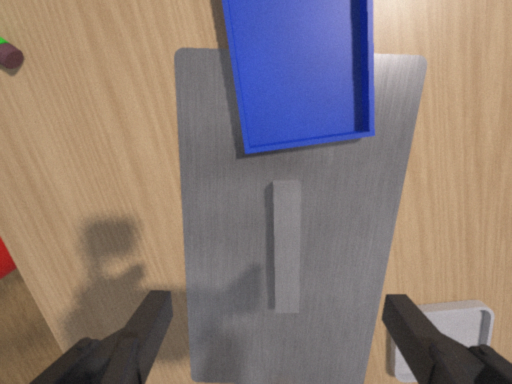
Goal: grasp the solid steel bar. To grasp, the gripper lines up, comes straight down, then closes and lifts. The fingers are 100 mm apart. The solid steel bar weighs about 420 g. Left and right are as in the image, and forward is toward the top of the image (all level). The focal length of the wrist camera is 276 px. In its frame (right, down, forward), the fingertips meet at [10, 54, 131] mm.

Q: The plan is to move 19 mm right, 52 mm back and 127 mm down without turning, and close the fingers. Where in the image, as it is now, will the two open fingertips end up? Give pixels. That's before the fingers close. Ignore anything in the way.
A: [236, 258] and [339, 260]

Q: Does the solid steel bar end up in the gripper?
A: Yes
